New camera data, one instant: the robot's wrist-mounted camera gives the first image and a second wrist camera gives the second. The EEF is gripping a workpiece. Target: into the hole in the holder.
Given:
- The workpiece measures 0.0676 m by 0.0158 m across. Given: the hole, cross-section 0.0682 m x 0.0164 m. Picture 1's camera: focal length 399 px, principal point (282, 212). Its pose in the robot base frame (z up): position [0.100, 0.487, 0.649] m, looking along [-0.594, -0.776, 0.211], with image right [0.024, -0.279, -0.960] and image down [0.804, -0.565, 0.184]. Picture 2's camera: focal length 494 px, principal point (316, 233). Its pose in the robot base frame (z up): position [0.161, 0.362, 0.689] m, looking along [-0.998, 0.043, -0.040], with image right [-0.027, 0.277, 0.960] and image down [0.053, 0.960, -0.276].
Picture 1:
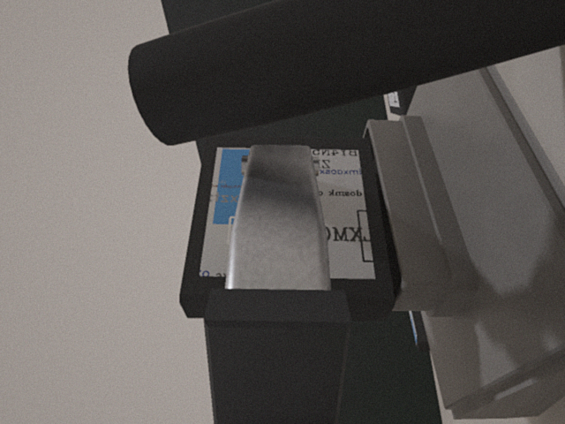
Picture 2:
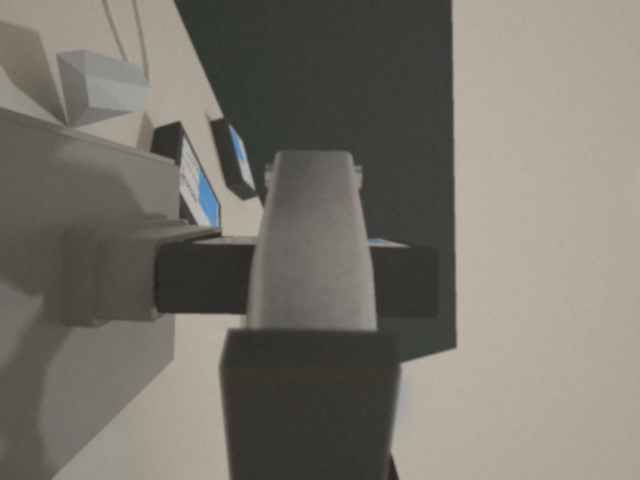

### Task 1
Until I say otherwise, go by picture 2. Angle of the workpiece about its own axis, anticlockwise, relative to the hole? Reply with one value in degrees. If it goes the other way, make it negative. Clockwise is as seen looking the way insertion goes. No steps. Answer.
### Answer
-1.8

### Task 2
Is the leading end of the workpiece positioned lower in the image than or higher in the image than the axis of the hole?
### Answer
lower

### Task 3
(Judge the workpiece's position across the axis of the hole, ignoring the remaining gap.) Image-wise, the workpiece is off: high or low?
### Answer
Low

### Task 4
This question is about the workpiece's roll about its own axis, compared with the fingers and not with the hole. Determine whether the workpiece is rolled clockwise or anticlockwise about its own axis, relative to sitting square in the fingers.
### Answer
clockwise

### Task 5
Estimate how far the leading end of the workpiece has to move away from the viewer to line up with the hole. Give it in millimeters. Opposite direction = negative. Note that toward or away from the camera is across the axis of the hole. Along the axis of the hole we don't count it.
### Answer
6

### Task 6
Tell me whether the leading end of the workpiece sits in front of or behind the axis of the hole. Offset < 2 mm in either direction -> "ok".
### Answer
in front

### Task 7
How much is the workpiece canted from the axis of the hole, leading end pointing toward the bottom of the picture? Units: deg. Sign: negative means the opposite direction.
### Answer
2.1

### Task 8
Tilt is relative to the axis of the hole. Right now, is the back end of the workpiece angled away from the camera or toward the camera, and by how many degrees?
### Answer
Away from the camera, 1.6 degrees
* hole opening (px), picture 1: (376, 206)
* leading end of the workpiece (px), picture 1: (375, 220)
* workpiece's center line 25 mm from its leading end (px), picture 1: (304, 219)
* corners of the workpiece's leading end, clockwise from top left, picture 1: (369, 135), (396, 304), (383, 323), (361, 163)
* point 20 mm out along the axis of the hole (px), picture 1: (321, 205)
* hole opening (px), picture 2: (196, 263)
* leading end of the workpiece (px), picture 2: (195, 266)
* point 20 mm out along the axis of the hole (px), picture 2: (262, 267)
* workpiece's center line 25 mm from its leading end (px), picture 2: (281, 267)
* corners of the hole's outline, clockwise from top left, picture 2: (158, 245), (221, 231), (220, 275), (155, 315)
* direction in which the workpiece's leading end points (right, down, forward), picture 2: [-1.00, -0.02, -0.01]
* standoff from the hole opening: 1 mm
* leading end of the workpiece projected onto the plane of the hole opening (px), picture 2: (190, 265)
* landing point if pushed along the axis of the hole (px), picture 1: (379, 220)

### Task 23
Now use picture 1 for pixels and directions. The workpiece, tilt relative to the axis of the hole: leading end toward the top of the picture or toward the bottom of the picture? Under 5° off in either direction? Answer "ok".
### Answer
ok
